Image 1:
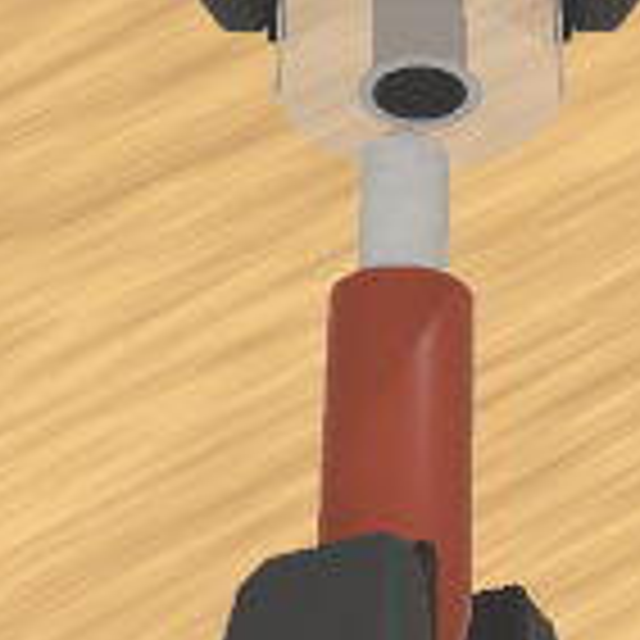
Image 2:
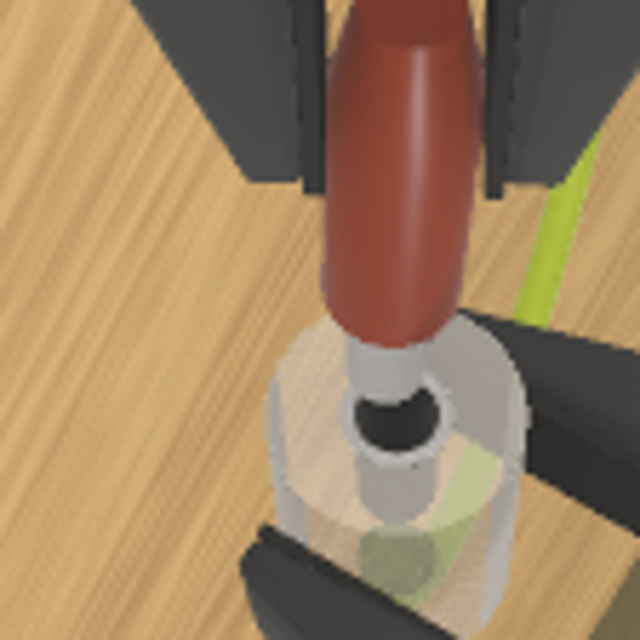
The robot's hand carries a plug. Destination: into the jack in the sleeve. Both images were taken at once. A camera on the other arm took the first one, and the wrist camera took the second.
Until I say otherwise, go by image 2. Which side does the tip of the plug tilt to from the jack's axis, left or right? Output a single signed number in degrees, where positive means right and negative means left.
-2
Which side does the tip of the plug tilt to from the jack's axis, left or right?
Left
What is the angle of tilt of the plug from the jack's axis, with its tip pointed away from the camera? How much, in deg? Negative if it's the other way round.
0
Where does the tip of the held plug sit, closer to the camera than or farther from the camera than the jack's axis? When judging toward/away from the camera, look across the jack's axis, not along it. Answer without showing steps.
Farther
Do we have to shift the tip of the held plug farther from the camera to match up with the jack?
No
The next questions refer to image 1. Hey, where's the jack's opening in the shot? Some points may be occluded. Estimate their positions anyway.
x=419, y=93
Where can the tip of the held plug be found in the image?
x=405, y=147
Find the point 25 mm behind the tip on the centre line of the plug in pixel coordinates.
x=395, y=517
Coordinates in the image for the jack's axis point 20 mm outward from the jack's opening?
x=419, y=386
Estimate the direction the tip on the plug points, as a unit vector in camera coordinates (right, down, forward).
[0.02, -0.93, 0.37]
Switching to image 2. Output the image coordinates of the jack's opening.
x=396, y=414
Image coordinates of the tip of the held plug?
x=385, y=372
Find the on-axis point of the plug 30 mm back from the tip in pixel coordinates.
x=405, y=95
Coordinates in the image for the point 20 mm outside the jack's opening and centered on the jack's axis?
x=396, y=253
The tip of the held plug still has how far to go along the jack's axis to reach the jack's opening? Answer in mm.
3 mm
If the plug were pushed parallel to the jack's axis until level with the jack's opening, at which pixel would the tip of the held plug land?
x=385, y=394
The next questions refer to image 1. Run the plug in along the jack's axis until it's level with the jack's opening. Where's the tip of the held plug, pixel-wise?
x=406, y=107
